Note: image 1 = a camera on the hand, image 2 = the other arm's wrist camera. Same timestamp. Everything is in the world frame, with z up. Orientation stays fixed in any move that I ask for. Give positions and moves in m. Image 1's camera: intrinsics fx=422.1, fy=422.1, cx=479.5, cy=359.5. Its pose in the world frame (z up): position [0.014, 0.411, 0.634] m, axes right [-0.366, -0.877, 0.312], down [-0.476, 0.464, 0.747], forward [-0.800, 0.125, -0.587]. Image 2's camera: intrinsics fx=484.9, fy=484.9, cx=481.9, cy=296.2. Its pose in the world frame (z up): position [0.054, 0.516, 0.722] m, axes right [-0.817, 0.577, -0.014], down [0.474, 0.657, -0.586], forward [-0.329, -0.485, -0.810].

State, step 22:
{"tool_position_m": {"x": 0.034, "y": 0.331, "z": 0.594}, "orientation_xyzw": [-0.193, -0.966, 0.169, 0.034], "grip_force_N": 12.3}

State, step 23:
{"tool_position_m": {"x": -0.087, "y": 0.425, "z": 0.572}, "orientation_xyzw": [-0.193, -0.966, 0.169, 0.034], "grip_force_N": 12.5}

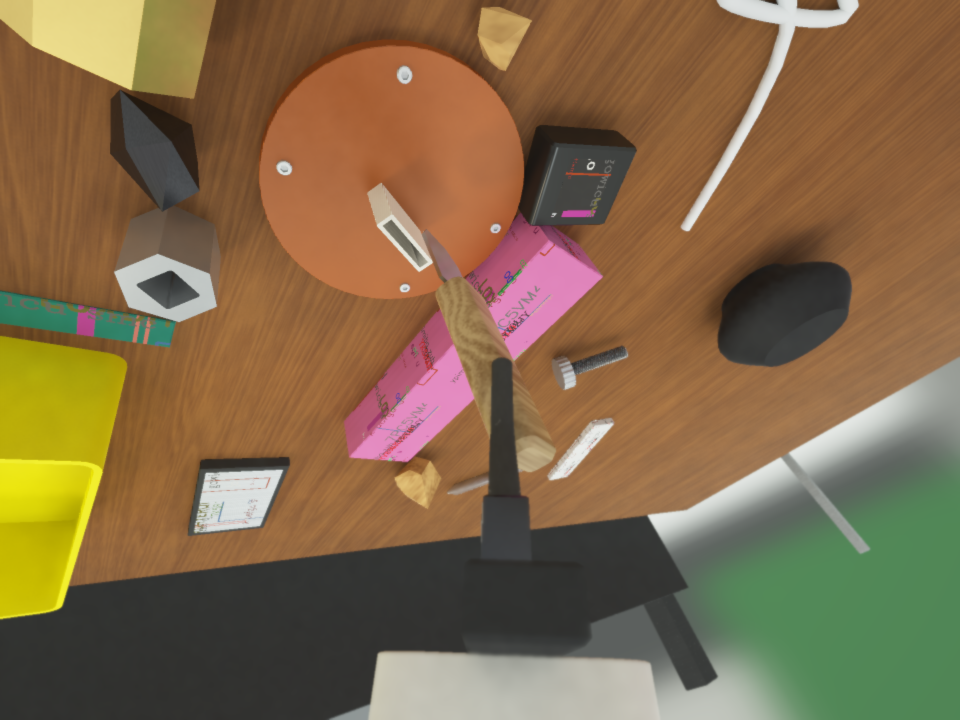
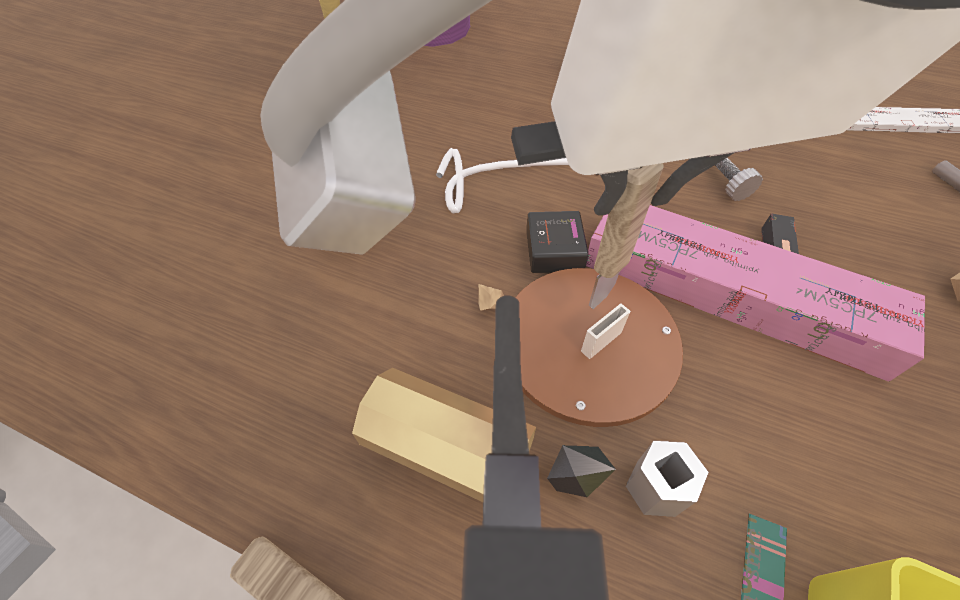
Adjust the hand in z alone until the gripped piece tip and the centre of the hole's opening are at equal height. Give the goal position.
{"x": -0.087, "y": 0.425, "z": 0.569}
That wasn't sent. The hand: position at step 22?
{"x": 0.034, "y": 0.331, "z": 0.594}
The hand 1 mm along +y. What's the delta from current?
{"x": 0.000, "y": 0.001, "z": 0.000}
